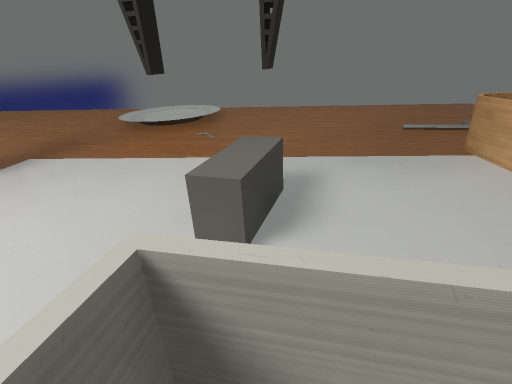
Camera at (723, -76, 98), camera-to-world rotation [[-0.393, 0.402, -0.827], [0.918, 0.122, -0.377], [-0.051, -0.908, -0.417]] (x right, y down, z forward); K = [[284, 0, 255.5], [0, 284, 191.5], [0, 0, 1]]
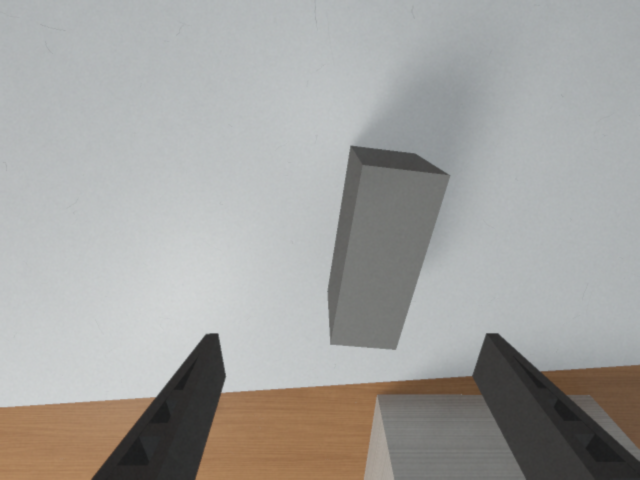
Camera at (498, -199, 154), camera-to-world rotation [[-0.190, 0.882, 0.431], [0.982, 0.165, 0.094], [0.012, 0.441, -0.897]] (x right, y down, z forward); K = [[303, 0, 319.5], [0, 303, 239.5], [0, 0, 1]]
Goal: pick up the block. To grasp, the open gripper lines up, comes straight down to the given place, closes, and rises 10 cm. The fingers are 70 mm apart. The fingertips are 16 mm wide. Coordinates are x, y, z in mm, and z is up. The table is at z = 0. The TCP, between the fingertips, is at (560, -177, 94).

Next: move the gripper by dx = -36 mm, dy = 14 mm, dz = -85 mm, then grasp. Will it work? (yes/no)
yes

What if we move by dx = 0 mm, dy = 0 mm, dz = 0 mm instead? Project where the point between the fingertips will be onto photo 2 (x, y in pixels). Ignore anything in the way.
(352, 355)

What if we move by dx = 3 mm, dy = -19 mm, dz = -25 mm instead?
(289, 297)
